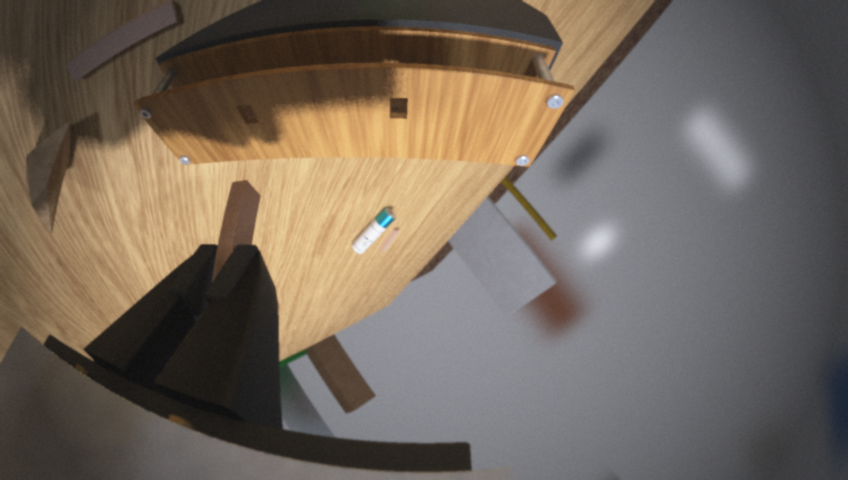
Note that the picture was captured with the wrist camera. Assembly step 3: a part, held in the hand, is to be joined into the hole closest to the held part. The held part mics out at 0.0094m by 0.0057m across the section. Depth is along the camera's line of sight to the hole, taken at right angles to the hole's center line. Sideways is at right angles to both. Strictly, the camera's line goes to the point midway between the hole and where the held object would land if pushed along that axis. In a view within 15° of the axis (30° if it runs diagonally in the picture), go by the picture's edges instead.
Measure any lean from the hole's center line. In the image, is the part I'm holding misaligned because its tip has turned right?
No

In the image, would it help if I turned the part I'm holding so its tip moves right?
Yes

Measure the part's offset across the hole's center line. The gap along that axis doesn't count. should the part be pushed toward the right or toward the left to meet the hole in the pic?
toward the left
